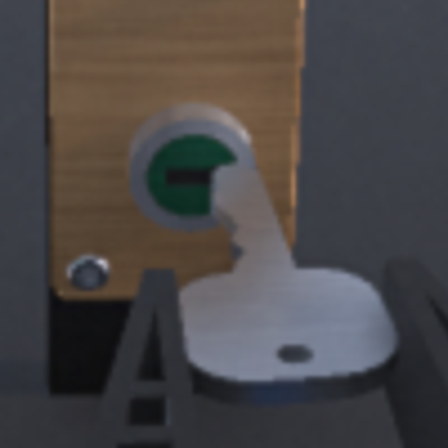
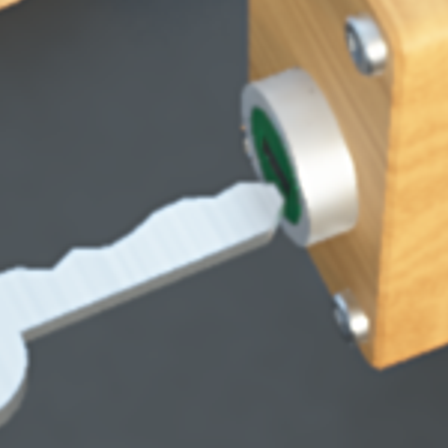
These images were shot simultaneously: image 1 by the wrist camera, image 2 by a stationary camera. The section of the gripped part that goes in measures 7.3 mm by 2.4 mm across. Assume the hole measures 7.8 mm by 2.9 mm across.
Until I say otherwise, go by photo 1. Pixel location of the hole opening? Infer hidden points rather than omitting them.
[193, 176]
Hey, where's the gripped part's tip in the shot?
[229, 172]
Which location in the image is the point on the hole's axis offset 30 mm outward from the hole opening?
[211, 279]
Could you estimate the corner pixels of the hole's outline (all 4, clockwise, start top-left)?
[165, 167], [221, 166], [220, 184], [165, 186]
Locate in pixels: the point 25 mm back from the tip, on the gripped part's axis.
[257, 256]
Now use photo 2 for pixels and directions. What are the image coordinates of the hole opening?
[275, 165]
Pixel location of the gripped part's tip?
[278, 199]
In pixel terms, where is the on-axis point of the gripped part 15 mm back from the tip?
[150, 251]
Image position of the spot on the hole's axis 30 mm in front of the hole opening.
[15, 261]
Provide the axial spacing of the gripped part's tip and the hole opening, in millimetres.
2
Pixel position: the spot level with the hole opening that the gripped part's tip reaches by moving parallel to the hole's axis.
[294, 193]
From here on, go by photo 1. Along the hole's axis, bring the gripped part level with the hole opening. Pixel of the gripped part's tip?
[228, 166]
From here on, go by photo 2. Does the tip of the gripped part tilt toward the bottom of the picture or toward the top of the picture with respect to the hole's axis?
up
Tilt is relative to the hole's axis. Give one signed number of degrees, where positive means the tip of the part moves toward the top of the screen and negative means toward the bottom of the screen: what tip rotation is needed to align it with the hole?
-2
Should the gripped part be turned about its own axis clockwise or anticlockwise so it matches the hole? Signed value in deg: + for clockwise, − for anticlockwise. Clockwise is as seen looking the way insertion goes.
0
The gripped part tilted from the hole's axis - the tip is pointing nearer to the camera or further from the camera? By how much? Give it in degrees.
1° further
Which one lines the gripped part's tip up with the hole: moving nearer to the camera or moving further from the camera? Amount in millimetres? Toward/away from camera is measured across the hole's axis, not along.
4 mm further
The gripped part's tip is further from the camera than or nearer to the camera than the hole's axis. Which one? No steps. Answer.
nearer
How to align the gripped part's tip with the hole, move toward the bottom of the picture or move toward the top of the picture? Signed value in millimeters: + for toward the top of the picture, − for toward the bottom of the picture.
3
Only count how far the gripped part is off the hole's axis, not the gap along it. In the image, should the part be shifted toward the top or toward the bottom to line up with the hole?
Toward the top
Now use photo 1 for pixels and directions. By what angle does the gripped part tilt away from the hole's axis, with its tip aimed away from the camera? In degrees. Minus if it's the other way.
0
